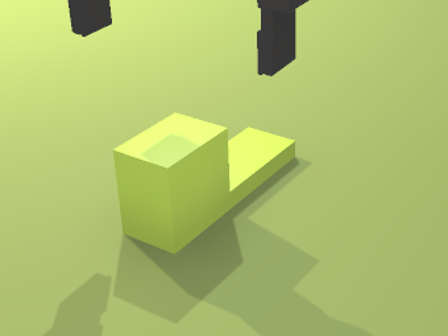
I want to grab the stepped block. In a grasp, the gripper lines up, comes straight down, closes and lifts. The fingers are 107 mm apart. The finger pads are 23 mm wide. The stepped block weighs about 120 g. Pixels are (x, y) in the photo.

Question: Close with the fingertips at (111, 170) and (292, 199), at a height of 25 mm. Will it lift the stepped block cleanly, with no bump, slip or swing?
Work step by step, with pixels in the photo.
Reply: Way in: clear.
The fingers overlap it by 28 mm from their tips.
Width at the pads: 40 mm
Once gripped, the pads press on it head-on.
Weight: about 120 g
Center of mass: (191, 176), 12 mm horizontally from the middle of where it's gripped
The pads can hold that.
Answer: Yes
